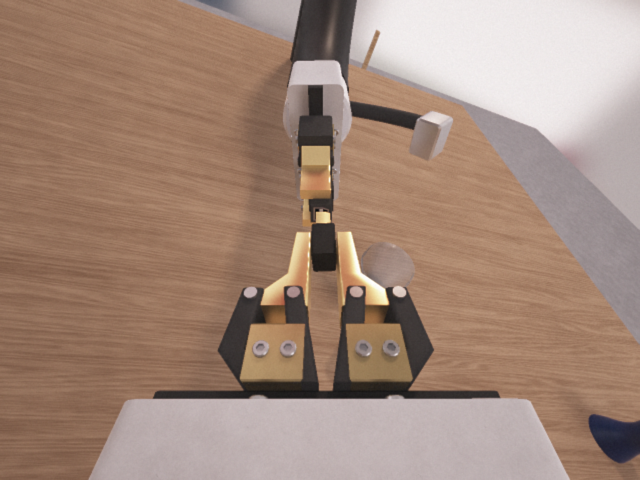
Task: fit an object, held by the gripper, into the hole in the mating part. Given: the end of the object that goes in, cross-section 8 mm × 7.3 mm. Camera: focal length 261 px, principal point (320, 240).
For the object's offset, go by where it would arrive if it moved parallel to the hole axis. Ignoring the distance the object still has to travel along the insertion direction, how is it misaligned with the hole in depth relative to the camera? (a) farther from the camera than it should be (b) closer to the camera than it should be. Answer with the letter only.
b

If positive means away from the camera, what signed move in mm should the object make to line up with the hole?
+9.8 mm

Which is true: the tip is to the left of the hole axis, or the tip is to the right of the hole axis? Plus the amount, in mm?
1.3 mm right
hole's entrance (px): (321, 214)
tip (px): (323, 217)
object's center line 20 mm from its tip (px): (323, 243)
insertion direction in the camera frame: [0.00, -0.70, 0.72]
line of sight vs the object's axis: 39 degrees
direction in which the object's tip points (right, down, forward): [0.00, -0.70, 0.72]
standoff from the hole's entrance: 15.3 mm
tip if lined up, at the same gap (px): (321, 230)
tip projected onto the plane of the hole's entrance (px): (323, 200)
